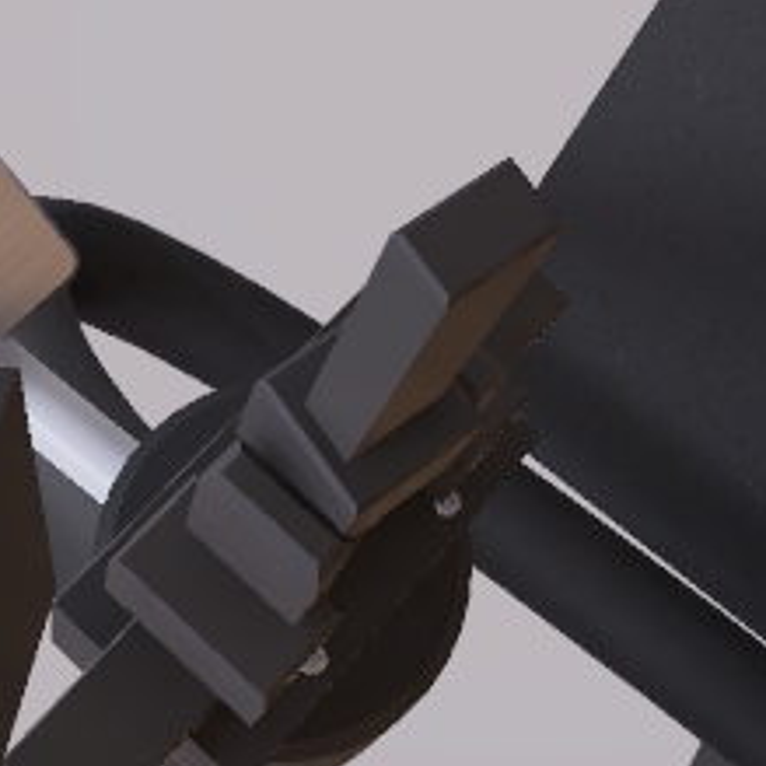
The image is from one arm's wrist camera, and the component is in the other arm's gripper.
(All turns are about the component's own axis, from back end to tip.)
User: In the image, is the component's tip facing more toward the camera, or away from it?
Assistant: Toward
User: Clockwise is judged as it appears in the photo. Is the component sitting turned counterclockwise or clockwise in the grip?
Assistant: Clockwise
